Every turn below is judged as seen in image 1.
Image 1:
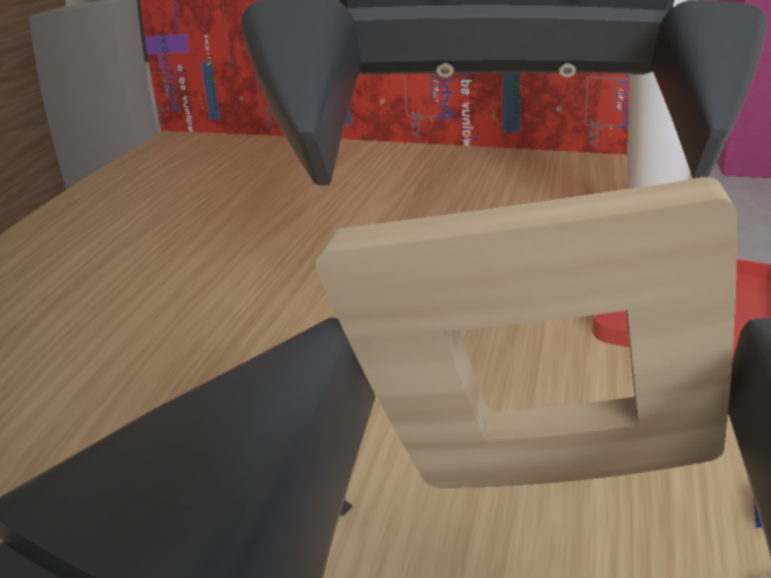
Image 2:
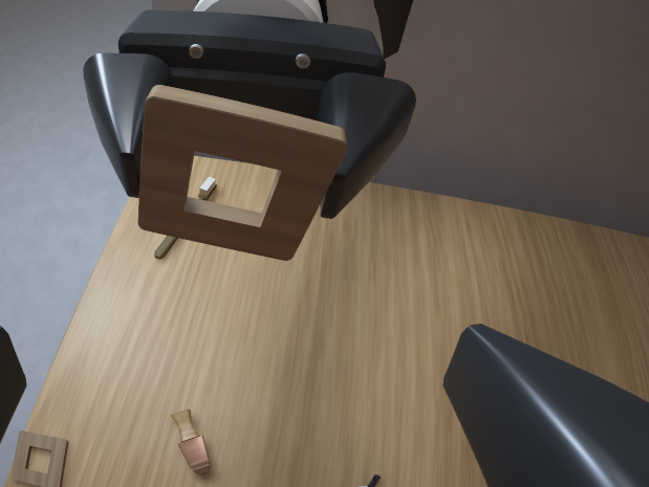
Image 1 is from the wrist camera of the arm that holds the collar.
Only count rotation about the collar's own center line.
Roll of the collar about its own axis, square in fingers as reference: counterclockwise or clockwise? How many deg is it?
counterclockwise, 9 degrees
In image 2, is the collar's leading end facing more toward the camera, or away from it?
toward
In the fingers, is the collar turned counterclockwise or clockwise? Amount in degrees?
counterclockwise, 9 degrees
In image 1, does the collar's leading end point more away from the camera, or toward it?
away
